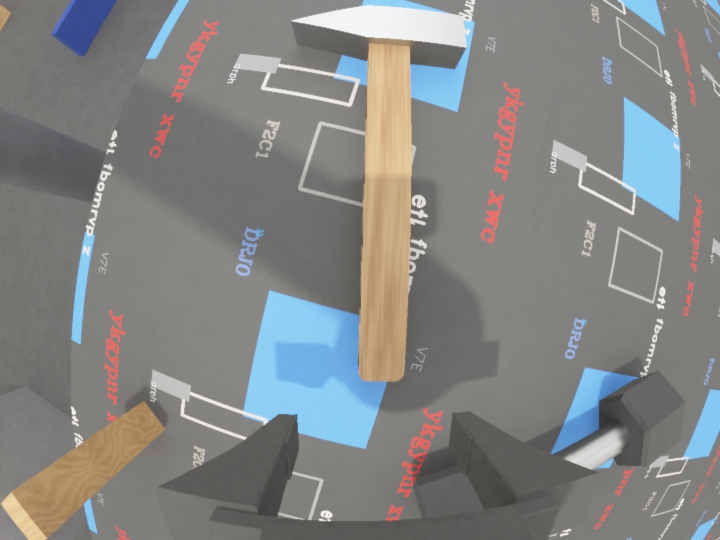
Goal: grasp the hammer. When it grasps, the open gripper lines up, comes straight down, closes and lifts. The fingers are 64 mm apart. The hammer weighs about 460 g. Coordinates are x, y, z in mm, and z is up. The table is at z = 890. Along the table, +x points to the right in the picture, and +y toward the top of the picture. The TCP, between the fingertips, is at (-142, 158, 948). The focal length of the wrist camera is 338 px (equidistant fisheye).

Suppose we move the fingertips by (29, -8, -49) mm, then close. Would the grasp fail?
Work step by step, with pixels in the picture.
Open fingertips: (363, 403) and (473, 398)
Their height above the table: 9 mm
Way in: clear.
Between the pads: nothing. They close 9 mm to the side of it.
Answer: Yes

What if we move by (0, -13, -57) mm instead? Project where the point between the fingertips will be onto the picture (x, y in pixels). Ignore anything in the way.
(368, 405)

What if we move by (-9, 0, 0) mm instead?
(353, 433)

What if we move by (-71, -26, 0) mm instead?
(219, 472)
